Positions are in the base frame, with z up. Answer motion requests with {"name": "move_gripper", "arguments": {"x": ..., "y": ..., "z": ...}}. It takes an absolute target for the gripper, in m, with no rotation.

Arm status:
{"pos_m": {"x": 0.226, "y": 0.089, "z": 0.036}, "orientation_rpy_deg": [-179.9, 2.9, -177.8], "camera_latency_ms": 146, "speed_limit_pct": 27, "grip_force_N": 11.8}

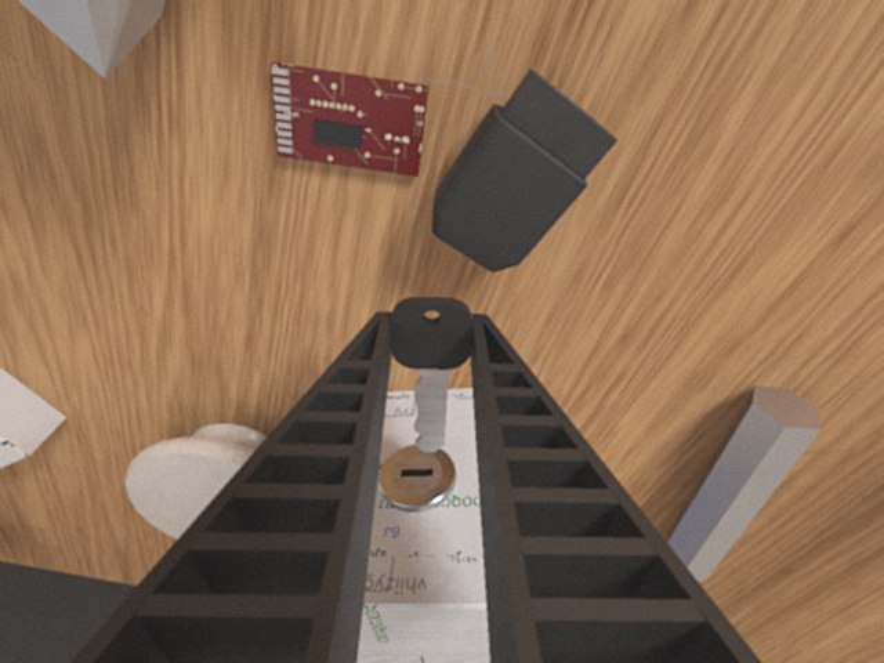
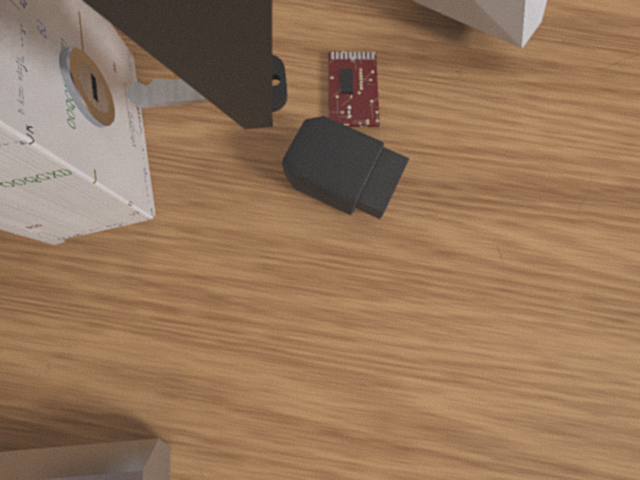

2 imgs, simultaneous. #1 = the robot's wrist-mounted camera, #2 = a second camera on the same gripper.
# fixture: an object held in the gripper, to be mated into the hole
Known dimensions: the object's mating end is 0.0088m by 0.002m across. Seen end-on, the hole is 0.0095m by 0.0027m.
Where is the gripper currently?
{"x": 0.226, "y": 0.089, "z": 0.036}
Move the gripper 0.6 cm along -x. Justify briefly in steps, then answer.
Now at {"x": 0.226, "y": 0.089, "z": 0.036}
Move by {"x": -0.006, "y": 0.000, "z": 0.000}
x: 0.226 - 0.006 = 0.220
y: 0.089 + 0.000 = 0.089
z: 0.036 + 0.000 = 0.036
So: {"name": "move_gripper", "arguments": {"x": 0.220, "y": 0.089, "z": 0.036}}
